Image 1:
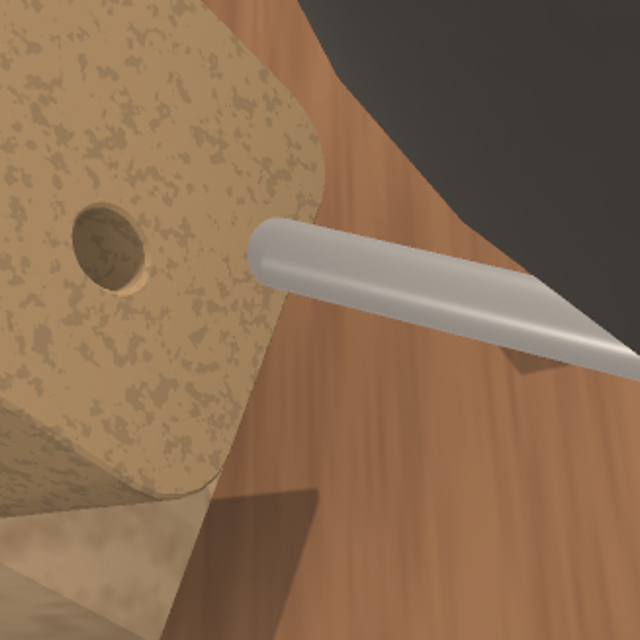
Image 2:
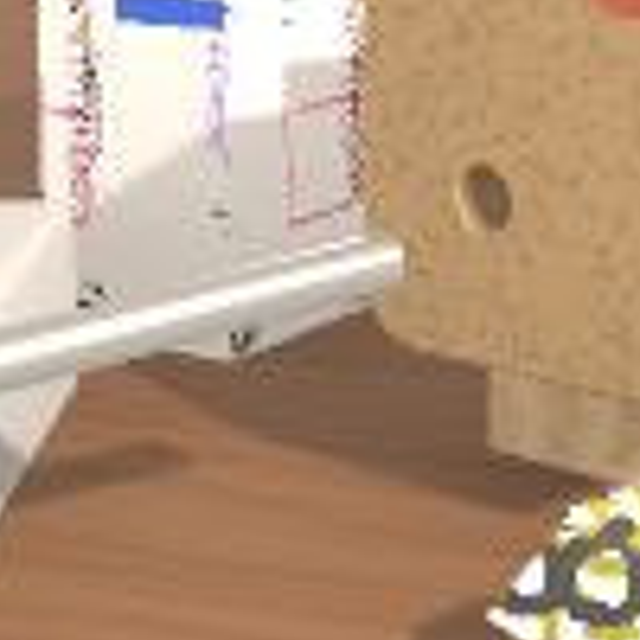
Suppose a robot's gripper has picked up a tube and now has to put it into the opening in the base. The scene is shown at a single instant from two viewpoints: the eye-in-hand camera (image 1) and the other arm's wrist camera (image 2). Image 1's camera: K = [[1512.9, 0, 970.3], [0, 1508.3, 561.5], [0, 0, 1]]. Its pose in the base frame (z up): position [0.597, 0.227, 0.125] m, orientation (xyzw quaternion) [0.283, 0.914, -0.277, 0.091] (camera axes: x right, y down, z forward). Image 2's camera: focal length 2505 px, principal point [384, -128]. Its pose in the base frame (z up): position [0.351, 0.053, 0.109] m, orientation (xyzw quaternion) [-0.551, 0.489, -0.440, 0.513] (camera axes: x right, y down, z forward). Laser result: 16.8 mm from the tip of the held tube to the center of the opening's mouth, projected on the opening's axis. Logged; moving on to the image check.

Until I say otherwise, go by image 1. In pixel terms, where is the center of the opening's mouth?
[113, 249]
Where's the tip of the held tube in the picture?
[276, 252]
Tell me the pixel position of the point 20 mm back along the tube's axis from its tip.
[433, 290]
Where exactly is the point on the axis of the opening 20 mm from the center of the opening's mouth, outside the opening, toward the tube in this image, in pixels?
[272, 220]
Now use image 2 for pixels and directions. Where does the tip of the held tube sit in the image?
[389, 259]
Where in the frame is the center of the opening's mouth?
[482, 199]
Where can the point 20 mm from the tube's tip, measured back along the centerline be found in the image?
[237, 299]
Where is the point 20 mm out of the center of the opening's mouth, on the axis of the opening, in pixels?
[370, 229]
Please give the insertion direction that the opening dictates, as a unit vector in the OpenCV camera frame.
[0.68, -0.07, 0.73]
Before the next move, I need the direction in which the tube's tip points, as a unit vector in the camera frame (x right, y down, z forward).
[0.87, -0.15, 0.47]
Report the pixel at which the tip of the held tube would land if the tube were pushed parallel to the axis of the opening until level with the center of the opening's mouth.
[483, 233]
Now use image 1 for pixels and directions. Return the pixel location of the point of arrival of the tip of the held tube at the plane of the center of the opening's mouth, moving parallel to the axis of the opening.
[145, 275]
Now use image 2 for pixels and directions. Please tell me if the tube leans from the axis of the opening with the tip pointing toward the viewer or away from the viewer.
toward
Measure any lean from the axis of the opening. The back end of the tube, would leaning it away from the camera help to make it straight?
No
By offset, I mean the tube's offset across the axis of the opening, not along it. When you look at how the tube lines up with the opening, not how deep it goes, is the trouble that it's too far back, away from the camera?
Yes
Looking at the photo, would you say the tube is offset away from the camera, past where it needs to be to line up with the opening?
Yes
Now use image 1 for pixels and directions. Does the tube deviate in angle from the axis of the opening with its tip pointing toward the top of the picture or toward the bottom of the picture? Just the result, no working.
up
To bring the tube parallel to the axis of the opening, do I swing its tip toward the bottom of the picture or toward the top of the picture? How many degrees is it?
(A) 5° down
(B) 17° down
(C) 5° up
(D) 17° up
B
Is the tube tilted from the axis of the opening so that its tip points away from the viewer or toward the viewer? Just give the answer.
away
